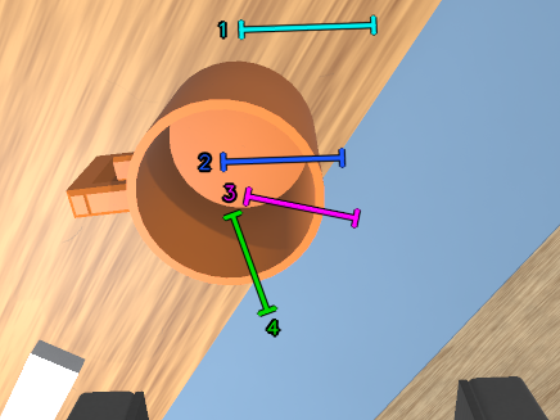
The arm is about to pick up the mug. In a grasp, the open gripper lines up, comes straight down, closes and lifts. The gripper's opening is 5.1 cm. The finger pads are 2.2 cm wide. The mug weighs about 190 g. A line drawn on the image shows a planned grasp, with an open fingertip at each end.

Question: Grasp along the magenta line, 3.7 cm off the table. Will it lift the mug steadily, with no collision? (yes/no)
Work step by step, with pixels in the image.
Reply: Open fingertips: [247, 196] and [355, 218]
Way in: clear.
The fingers overlap it by 4.2 cm from their tips.
Width at the pads: 1.1 cm
Once gripped, the pads press on it about 5° from head-on.
Weight: about 190 g
Center of mass: [221, 163], 4.0 cm horizontally from the middle of where it's gripped
The pads can hold that.
Answer: yes
